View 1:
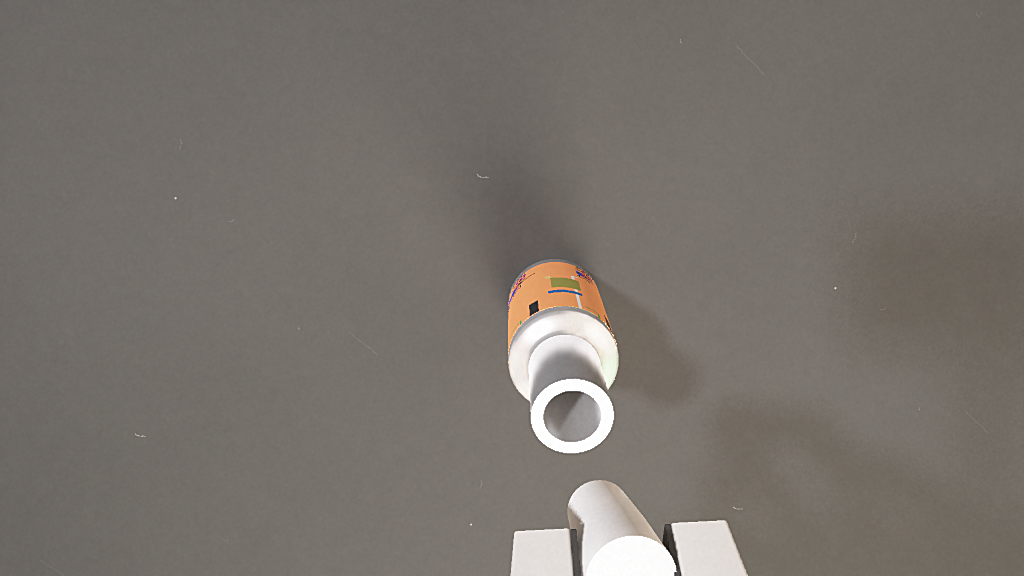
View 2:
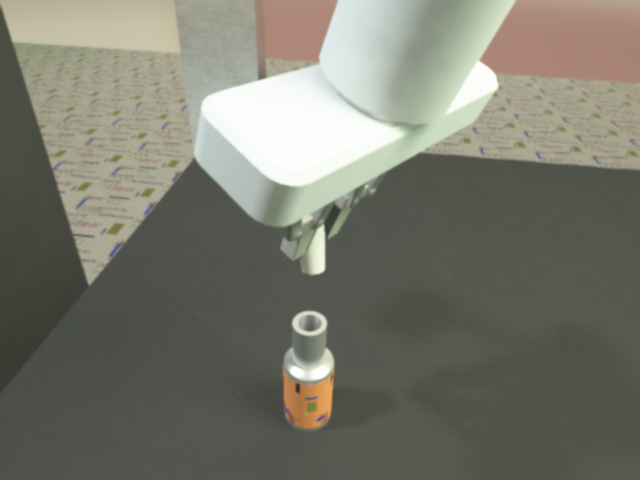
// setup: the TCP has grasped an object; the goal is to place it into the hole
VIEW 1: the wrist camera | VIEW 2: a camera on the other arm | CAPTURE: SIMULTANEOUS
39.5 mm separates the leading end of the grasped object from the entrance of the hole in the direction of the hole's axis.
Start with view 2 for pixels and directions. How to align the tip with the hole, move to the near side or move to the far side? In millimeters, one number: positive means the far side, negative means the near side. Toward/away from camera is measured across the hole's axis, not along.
-1.7
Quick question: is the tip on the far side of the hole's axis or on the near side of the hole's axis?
Far side
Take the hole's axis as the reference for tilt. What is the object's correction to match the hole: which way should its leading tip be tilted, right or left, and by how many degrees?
Left, 5 degrees
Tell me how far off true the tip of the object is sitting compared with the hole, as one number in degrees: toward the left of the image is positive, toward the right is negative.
-5°
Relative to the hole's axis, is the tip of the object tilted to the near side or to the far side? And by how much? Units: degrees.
11° to the near side
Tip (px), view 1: [598, 510]
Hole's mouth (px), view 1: [572, 416]
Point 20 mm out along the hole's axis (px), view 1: [579, 459]
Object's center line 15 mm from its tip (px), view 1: [614, 544]
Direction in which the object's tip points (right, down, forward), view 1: [-0.08, -0.12, 0.99]
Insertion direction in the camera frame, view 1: [0.00, -0.32, 0.95]
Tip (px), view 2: [313, 269]
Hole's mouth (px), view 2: [309, 323]
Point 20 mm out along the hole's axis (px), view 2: [310, 297]
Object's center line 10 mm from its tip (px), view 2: [312, 252]
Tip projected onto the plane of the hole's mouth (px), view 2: [311, 321]
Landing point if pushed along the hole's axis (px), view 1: [580, 415]
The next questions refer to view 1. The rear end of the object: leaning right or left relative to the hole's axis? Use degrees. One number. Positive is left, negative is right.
-7
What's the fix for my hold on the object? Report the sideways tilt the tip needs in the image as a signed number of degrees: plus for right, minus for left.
7°
